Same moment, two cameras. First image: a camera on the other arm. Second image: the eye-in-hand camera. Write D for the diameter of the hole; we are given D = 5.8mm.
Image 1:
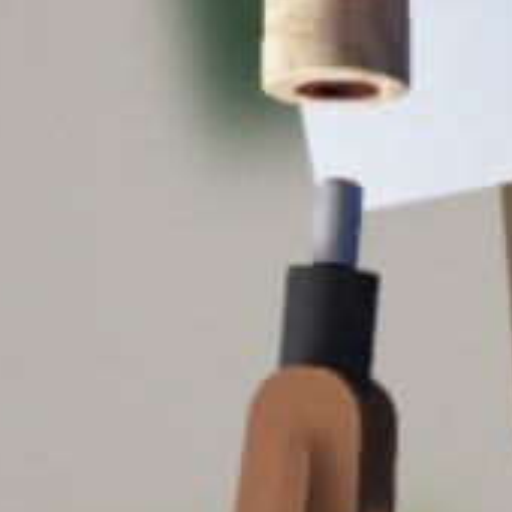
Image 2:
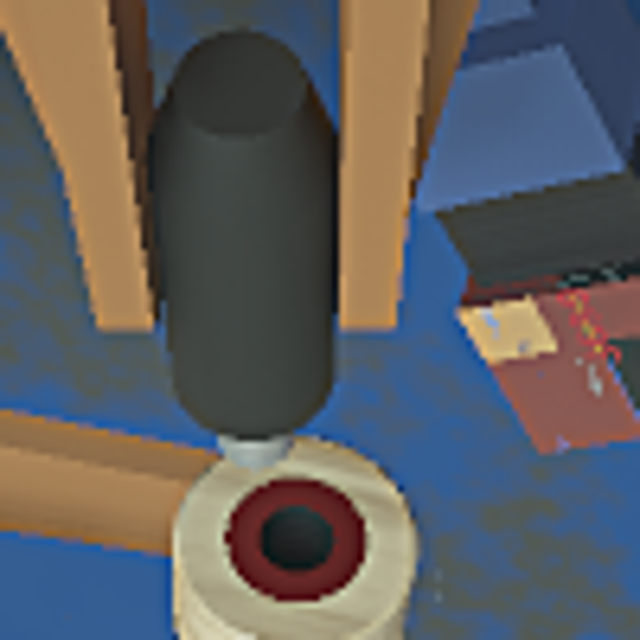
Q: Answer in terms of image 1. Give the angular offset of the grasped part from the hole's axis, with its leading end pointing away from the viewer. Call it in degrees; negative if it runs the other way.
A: 2
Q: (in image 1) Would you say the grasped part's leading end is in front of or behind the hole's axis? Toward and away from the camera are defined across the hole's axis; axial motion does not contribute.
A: In front
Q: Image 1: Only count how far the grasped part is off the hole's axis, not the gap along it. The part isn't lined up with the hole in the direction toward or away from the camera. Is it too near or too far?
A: Too near
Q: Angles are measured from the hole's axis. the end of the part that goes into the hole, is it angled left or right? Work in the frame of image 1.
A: right
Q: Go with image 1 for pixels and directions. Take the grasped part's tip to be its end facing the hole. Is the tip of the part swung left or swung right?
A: It's swung right.
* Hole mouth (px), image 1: [336, 90]
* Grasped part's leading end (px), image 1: [341, 180]
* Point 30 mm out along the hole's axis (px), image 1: [335, 330]
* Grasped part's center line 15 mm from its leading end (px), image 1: [330, 305]
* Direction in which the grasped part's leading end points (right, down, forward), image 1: [0.08, -0.99, 0.14]
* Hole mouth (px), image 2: [296, 539]
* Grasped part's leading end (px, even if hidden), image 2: [256, 439]
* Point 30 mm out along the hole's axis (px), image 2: [317, 324]
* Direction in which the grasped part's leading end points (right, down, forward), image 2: [0.00, 0.25, 0.97]
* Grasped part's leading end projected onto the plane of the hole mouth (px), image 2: [252, 518]
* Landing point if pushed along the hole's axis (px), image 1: [342, 83]
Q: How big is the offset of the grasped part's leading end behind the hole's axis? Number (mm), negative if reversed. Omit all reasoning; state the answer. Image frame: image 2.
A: 1
